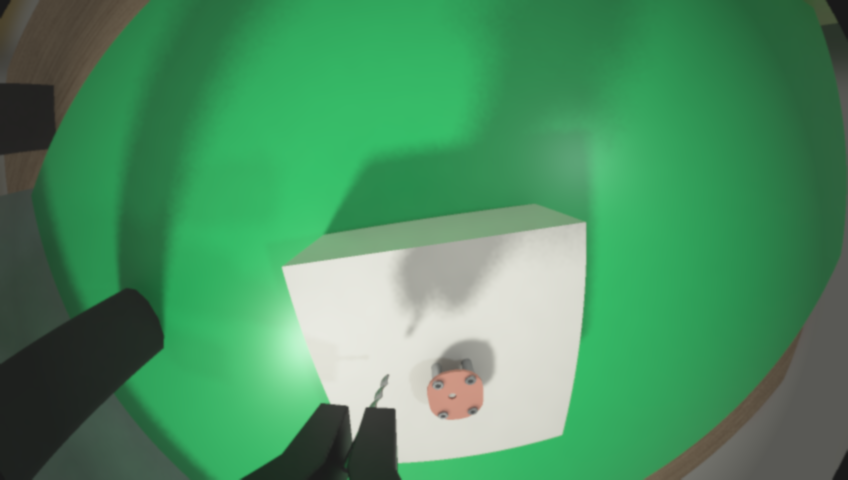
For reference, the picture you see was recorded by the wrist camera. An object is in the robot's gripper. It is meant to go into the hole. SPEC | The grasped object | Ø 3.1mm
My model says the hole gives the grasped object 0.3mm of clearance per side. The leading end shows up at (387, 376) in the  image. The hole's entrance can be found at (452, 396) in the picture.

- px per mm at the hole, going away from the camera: 1.5
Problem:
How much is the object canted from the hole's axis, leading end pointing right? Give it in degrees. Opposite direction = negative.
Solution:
10
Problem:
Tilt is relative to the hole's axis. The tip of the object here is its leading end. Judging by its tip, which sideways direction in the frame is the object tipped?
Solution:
Right
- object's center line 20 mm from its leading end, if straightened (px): (382, 410)
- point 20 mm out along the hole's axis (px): (456, 429)
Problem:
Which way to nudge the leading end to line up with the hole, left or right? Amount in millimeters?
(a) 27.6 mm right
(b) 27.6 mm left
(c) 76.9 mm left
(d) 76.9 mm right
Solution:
a
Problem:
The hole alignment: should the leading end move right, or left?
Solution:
right
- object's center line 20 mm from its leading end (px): (372, 409)
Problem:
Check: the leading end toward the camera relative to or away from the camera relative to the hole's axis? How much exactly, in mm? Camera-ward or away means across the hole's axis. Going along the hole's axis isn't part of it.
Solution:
15.5 mm toward
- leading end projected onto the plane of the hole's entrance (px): (388, 371)
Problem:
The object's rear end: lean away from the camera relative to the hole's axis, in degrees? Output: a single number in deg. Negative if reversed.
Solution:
-1
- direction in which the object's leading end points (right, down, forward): [0.18, -0.25, 0.95]
